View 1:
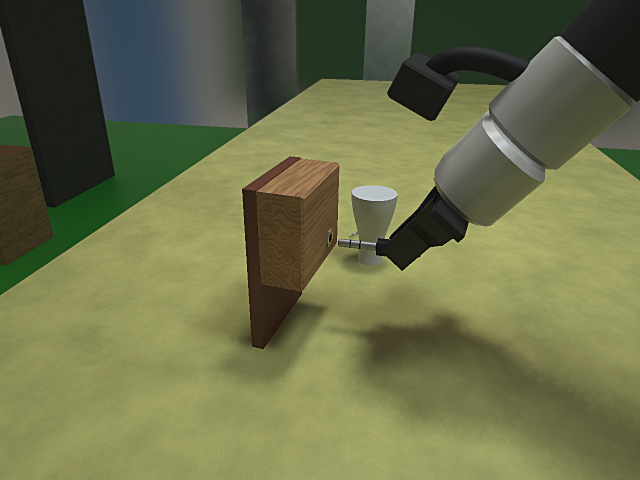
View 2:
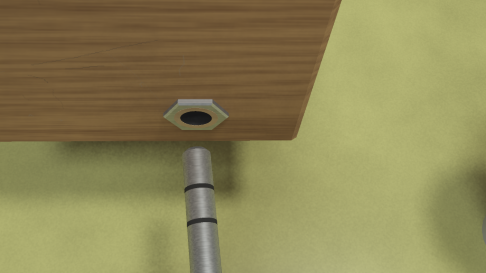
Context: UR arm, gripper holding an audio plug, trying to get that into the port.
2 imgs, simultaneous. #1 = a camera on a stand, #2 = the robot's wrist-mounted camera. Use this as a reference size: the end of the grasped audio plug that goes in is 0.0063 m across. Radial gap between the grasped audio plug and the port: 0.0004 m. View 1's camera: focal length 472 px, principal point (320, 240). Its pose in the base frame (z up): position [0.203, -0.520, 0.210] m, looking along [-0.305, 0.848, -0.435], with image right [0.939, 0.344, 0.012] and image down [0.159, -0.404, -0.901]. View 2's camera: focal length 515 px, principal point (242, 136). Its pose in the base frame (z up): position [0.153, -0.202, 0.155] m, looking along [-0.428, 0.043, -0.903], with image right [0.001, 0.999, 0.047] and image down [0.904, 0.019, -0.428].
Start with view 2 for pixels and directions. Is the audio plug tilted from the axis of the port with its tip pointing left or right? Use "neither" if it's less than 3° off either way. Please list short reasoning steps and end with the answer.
Tip at (195, 150)
20 mm back along its center line: (203, 238)
If it were straight, that would be at (194, 239)
The difference has a component of 8.6 px right
At about 4.86 px/mm, that's 8.6 / 4.86 = 1.8 mm
Its rear end leans asin(1.8 / 20) = 5° that way, so its tip points left
Final answer: Left
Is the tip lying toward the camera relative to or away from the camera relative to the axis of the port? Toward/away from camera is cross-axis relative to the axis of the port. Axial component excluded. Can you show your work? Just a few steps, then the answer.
View 2: tip at (195, 150), port at (196, 118)
View 1: tip at (338, 242), port at (330, 237)
Let g be the gap along the axis, d the offset away from view 2's camera, and s the offset to the right in view 2
s ≈ 0.1 mm
In view 2 it looks 7.2 mm out along the axis: 0.89 g + 0.46 d = 7.2
In view 1 it looks 2.5 mm across the axis (down is positive): 0.91 d - 0.41 s = 2.5
Solving: g = 6.6 mm, d = 2.8 mm
Final answer: Away
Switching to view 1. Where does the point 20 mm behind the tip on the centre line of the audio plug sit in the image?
(364, 245)
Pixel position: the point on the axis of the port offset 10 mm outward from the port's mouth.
(342, 239)
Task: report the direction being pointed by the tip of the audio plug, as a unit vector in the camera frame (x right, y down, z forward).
[-0.97, -0.11, 0.21]
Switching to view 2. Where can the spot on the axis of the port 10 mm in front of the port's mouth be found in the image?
(195, 159)
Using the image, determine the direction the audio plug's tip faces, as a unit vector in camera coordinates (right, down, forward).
[-0.12, -0.90, 0.43]
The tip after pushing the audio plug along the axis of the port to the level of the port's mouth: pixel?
(196, 123)
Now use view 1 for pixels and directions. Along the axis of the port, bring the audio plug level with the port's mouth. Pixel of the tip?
(330, 241)
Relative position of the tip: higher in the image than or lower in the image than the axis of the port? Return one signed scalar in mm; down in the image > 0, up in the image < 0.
2.5
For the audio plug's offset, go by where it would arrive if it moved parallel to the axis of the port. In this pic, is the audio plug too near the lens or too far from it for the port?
Too far
